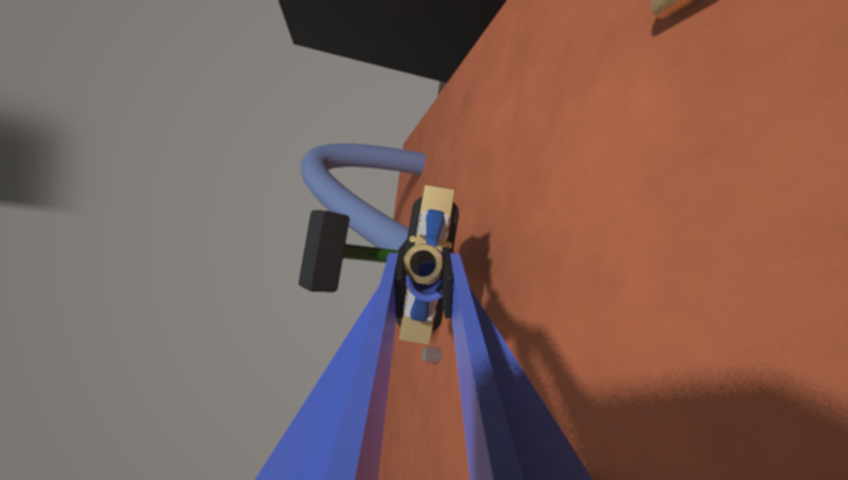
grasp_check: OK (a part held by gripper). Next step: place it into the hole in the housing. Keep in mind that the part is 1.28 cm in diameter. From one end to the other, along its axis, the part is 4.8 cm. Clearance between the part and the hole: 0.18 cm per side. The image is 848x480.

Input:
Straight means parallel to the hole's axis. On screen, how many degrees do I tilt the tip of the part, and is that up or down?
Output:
13°, up
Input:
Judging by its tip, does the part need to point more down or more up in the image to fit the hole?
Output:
up
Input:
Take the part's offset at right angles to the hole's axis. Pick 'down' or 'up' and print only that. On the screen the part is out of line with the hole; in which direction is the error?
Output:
up
